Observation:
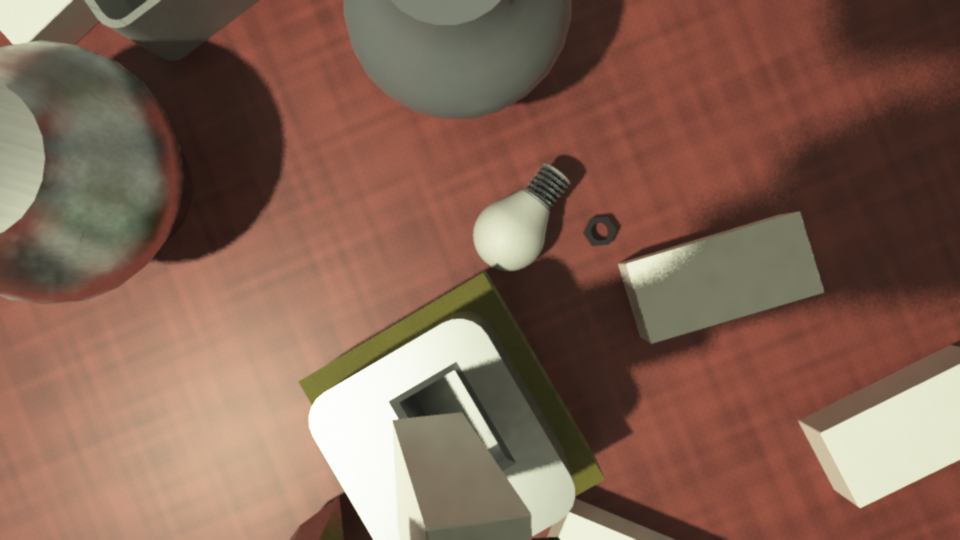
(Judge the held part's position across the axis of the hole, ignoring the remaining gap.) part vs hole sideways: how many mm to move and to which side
2.1 mm, right

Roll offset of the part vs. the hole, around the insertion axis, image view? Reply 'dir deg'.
cw 28

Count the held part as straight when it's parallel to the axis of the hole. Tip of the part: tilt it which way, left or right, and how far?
15° to the right

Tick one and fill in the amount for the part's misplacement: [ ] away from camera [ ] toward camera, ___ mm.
Away from camera, 5.2 mm
